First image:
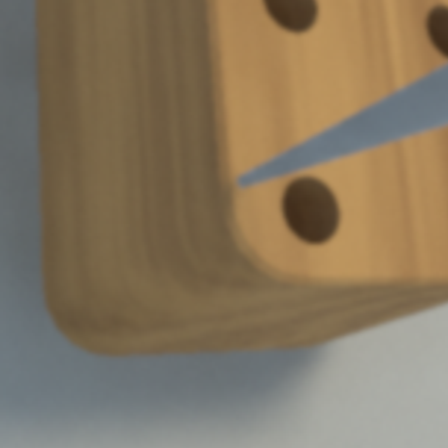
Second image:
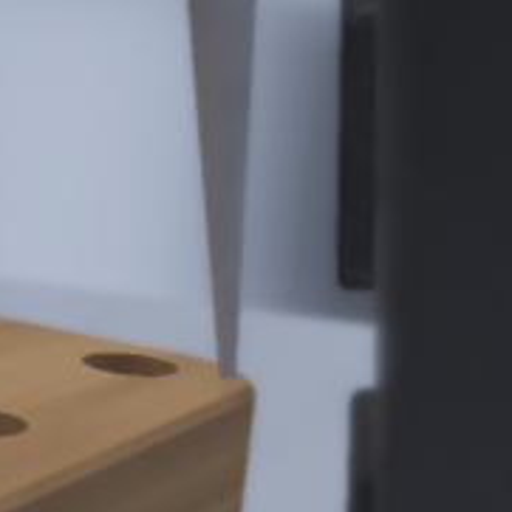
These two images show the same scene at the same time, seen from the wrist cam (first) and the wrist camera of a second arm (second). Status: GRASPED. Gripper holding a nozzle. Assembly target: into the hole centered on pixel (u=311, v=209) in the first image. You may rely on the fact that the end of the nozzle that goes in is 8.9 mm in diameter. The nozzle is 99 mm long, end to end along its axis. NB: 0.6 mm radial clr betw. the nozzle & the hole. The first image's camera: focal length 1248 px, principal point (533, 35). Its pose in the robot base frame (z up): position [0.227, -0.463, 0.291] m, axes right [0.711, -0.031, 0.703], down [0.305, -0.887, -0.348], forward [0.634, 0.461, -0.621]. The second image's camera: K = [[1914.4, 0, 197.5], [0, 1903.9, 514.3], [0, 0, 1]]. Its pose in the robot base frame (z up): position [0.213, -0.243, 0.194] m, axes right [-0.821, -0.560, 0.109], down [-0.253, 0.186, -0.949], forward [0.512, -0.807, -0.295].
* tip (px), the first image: (242, 181)
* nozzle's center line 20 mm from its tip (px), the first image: (346, 137)
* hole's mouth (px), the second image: (129, 364)
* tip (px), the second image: (227, 377)
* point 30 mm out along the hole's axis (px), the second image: (159, 71)
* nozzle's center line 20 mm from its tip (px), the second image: (224, 175)
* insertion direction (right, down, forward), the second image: [-0.11, 0.95, 0.29]
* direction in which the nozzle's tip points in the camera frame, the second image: [0.02, 0.97, 0.26]
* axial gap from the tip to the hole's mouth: 2 mm
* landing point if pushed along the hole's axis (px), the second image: (225, 391)
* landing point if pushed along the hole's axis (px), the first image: (236, 184)
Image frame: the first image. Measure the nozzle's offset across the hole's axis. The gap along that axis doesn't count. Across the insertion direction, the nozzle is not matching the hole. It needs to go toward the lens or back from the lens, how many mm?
Back from the lens, 10 mm.
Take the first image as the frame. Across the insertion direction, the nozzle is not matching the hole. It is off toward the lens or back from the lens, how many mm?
Toward the lens, 10 mm.
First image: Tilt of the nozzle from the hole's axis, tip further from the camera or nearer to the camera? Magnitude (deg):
7° nearer
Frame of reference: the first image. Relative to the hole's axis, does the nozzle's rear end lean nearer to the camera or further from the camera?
further
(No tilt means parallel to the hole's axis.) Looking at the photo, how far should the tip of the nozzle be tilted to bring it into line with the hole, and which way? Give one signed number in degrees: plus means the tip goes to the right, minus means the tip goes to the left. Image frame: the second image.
-7°
